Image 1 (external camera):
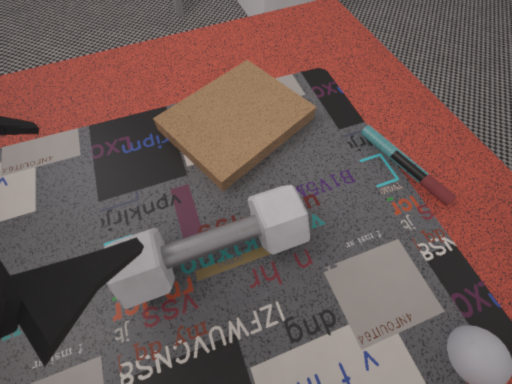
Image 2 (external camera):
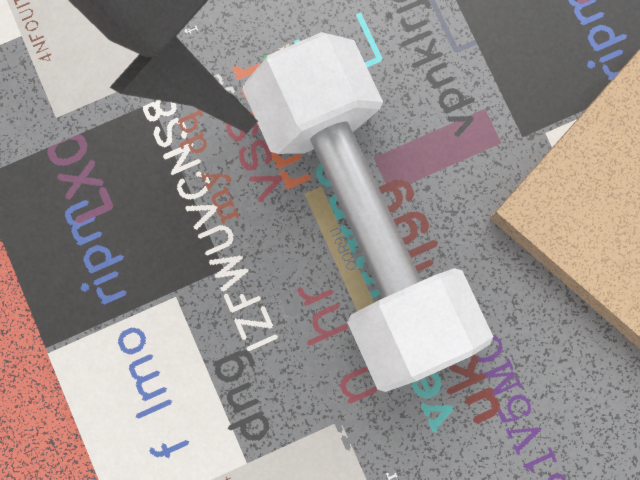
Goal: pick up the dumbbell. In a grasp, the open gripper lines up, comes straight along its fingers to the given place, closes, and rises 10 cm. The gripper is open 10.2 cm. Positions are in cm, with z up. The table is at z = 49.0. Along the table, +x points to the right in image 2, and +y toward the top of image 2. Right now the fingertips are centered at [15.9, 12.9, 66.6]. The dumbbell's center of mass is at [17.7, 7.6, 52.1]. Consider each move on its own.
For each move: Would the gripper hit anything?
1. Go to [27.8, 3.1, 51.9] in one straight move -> Yes
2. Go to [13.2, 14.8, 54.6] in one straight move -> No
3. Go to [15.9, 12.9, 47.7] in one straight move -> Yes
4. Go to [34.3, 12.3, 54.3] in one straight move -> No
